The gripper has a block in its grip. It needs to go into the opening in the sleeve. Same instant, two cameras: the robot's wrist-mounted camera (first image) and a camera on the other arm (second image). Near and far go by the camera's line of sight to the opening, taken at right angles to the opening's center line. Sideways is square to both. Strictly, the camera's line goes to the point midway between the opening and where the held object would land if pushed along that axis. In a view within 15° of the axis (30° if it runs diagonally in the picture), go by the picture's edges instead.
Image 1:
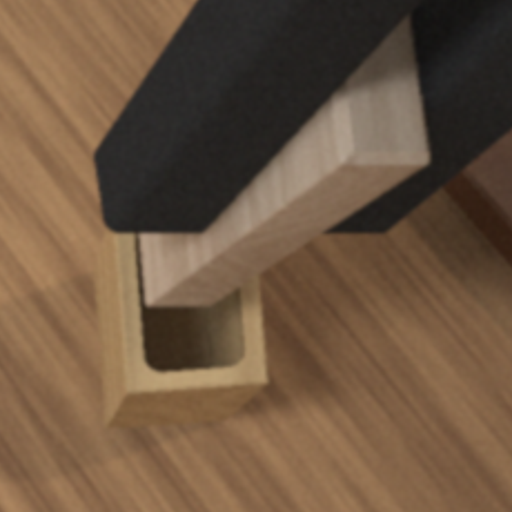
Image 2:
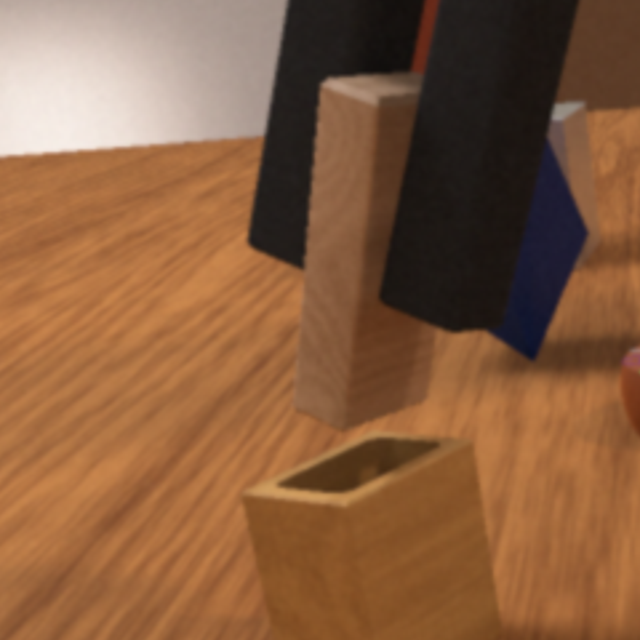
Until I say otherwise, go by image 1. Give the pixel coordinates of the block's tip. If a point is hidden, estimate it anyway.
(169, 245)
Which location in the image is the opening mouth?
(188, 293)
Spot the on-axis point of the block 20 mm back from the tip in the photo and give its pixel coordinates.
(246, 183)
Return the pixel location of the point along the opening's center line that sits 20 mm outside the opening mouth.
(214, 250)
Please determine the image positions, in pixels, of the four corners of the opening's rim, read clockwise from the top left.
(132, 223), (232, 212), (247, 366), (144, 374)
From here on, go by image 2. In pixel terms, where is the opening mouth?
(360, 464)
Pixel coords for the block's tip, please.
(361, 408)
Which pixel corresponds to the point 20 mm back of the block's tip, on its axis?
(376, 274)
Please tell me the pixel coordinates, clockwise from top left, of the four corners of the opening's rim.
(268, 486), (375, 436), (447, 442), (344, 495)
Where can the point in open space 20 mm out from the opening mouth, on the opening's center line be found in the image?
(334, 324)
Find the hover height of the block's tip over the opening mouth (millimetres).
6.3
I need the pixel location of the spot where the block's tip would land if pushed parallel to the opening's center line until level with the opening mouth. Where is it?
(369, 450)
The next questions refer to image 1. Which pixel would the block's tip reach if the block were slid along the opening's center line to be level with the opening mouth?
(163, 258)
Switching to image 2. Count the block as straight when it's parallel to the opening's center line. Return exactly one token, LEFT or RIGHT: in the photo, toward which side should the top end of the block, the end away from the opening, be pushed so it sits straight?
LEFT
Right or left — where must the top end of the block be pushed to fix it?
It must be pushed to the left.
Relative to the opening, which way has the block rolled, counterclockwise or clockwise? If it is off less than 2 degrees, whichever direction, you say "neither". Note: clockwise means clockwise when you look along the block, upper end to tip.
neither
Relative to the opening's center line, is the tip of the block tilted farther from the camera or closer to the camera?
farther
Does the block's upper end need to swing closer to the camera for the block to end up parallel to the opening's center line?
no
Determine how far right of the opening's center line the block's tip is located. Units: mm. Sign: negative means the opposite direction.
1.5
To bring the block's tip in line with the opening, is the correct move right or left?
left
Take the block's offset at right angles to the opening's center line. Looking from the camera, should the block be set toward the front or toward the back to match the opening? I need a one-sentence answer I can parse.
It should be set toward the front.
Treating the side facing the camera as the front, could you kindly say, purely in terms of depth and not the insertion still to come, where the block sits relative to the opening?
Behind it
